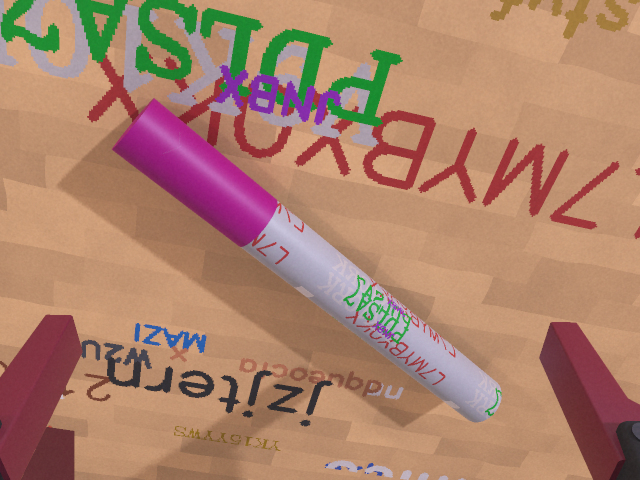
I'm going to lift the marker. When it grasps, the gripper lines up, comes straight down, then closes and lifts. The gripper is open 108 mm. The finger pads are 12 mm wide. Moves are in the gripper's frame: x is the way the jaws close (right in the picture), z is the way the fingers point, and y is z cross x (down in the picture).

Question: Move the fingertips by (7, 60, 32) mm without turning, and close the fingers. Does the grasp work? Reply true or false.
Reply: false

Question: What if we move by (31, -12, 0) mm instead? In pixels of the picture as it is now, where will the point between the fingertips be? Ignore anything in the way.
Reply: (453, 301)

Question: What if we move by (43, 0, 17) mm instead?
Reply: (478, 294)

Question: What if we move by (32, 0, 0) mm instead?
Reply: (448, 339)

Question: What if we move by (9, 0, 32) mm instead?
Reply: (346, 258)

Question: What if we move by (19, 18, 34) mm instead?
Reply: (376, 303)
